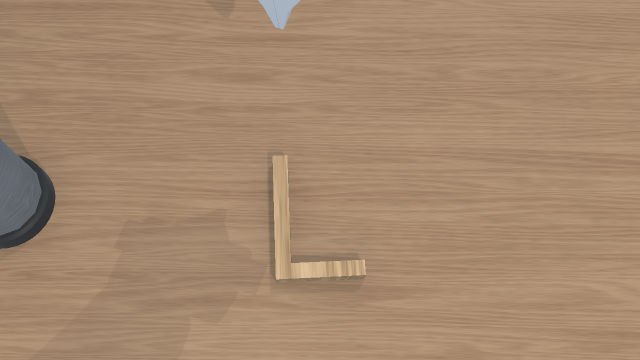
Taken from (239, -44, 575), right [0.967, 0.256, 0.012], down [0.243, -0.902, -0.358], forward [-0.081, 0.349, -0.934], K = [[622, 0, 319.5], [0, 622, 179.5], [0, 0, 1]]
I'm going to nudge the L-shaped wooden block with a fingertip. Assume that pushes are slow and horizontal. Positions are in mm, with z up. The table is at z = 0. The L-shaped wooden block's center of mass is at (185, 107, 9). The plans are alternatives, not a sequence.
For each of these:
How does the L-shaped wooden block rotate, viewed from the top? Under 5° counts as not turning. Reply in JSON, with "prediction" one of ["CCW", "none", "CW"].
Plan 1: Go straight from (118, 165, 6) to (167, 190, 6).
{"prediction": "CW"}
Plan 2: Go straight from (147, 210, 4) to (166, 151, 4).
{"prediction": "none"}
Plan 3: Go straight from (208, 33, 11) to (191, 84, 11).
{"prediction": "none"}
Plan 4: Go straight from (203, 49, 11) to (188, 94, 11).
{"prediction": "none"}
